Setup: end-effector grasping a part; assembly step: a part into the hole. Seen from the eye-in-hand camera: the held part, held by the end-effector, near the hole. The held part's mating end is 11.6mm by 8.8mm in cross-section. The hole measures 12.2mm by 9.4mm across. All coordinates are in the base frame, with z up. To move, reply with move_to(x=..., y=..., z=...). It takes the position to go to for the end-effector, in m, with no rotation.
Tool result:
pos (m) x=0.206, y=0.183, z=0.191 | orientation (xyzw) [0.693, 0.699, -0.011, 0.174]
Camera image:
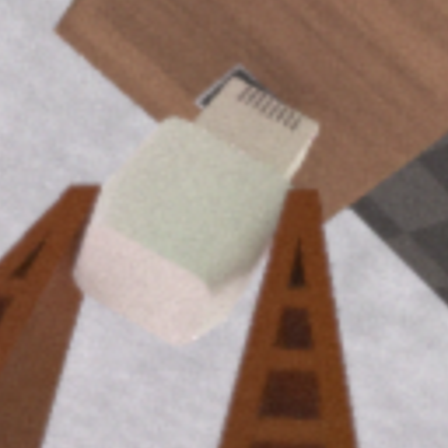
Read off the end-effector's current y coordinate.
0.183
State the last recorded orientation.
[0.693, 0.699, -0.011, 0.174]
